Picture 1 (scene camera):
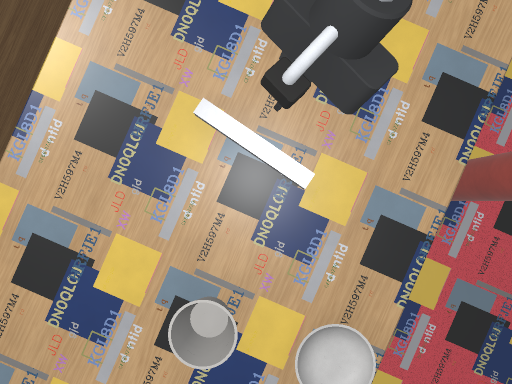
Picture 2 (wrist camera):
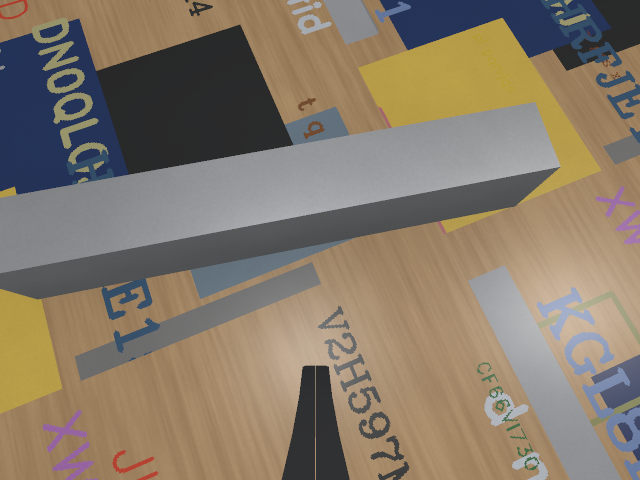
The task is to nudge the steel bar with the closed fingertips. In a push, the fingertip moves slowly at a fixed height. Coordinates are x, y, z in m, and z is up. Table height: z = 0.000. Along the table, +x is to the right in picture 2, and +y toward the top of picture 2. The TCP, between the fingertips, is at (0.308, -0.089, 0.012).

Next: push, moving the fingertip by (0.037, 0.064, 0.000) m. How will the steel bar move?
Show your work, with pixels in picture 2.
The push goes from (315, 372) to (429, 165).
In picture 2, it goes mostly up.
The center of mass is at (275, 205).
The push's line passes right of the center of mass.
Pushing up, right of the center of mass, turns it counterclockwise.
Answer: It slides, and turns counterclockwise by about 10° (seen from above).
